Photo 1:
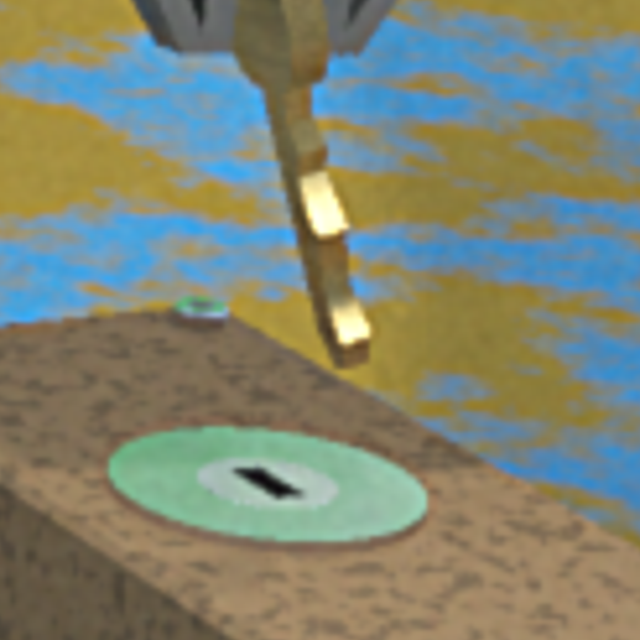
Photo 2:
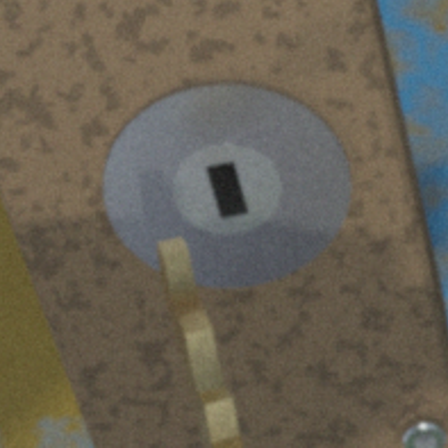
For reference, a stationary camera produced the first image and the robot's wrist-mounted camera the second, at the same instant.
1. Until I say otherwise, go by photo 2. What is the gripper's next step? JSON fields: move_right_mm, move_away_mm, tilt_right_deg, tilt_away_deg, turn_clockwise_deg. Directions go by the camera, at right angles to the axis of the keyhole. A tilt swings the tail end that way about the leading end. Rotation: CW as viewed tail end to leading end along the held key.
{"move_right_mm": 6.1, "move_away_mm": 2.0, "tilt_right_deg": -18, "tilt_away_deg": -9, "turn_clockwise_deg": -13}
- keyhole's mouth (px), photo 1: x=267, y=483
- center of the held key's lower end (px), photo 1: x=352, y=364
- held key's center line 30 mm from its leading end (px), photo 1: x=278, y=51
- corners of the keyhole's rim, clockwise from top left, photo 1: x=228, y=470, x=259, y=466, x=307, y=495, x=275, y=499
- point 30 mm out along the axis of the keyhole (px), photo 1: x=304, y=170
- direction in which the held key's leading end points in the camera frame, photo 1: [0.22, 0.97, 0.10]
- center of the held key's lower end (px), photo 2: x=169, y=246
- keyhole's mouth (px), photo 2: x=227, y=190
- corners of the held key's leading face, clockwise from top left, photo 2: x=157, y=242, x=181, y=236, x=181, y=249, x=157, y=255
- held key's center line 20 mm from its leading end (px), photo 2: x=215, y=412
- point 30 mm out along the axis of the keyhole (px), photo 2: x=217, y=396
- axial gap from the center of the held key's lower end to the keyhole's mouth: 12 mm
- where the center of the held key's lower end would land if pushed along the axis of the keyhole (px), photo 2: x=177, y=173
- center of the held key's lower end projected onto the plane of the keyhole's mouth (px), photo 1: x=337, y=491
